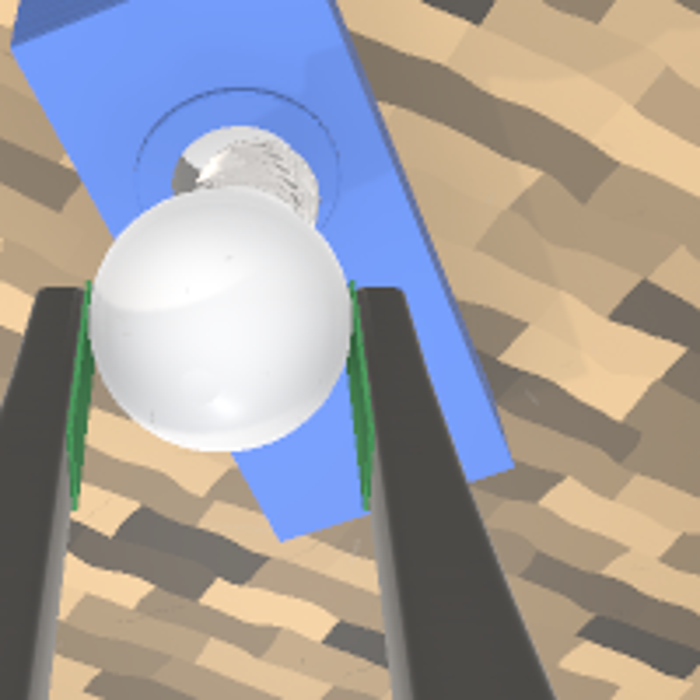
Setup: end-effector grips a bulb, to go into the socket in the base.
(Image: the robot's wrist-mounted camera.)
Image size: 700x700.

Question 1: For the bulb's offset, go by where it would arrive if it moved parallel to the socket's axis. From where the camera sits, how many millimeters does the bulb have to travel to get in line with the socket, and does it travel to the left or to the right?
3 mm, to the left
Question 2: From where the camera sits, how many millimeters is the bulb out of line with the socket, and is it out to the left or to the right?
3 mm, to the right
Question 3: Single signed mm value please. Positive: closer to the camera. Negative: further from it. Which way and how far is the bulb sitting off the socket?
2
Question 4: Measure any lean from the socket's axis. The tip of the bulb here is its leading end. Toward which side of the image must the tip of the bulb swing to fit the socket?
Left
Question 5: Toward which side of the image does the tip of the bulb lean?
Right
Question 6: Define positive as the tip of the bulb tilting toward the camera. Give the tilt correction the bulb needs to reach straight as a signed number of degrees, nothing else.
9
